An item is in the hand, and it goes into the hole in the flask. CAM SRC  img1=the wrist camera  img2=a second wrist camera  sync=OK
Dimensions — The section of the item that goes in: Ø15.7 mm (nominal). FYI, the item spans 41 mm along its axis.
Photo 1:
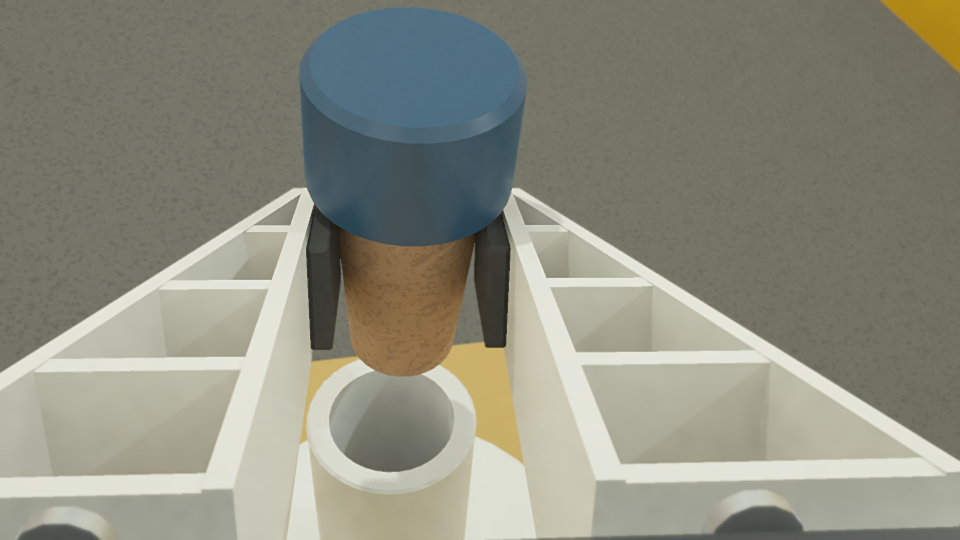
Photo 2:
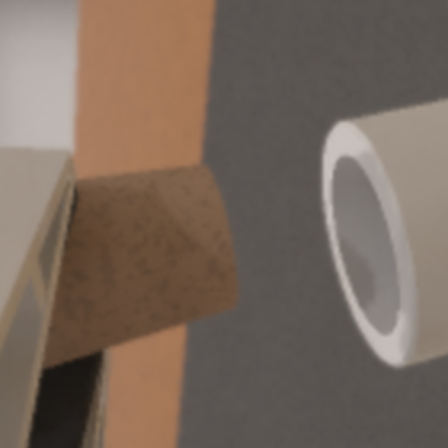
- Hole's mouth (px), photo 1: (392,418)
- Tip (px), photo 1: (402,335)
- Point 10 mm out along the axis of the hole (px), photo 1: (391,371)
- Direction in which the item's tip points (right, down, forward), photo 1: [-0.09, 0.70, 0.71]
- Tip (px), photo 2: (217,236)
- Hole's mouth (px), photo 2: (363,245)
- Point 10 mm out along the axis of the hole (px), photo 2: (255,272)
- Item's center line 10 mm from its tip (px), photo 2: (100,261)
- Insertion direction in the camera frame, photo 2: [0.93, -0.21, 0.31]
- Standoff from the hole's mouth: 12.2 mm
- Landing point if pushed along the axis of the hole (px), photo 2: (348,205)
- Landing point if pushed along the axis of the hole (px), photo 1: (401,394)
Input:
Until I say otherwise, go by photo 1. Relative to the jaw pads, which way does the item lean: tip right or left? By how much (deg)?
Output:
1.8 deg left
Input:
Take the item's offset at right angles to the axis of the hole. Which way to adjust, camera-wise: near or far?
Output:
Near.
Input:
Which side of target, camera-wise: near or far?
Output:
Far.
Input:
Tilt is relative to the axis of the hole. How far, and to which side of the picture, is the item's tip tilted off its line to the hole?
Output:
1.5° to the left
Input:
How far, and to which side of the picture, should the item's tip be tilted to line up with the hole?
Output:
1.5° to the right
